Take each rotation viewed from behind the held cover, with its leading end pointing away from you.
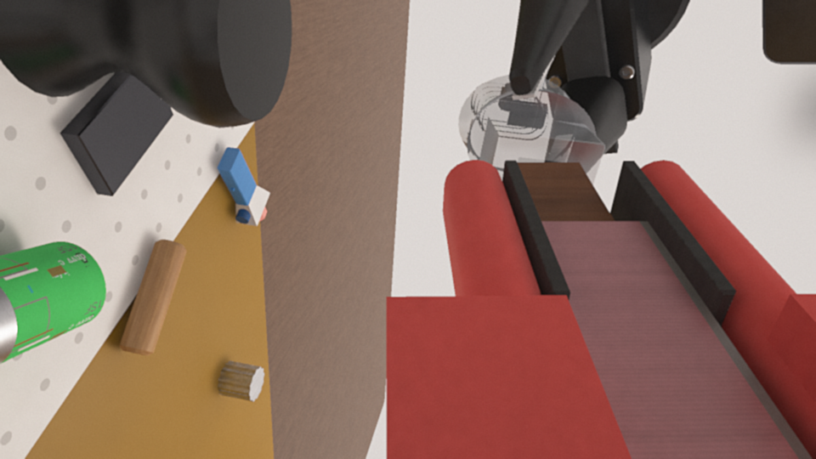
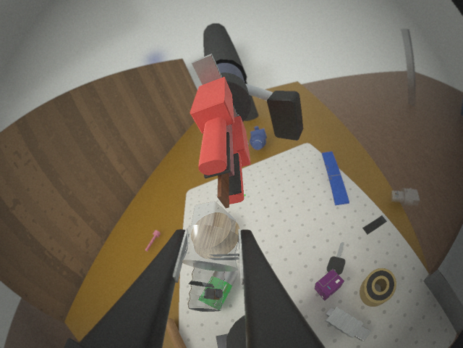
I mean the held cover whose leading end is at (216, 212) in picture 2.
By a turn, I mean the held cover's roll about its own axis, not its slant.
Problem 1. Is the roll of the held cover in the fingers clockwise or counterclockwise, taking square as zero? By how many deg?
26 degrees counterclockwise

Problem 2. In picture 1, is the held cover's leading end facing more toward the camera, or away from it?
Toward
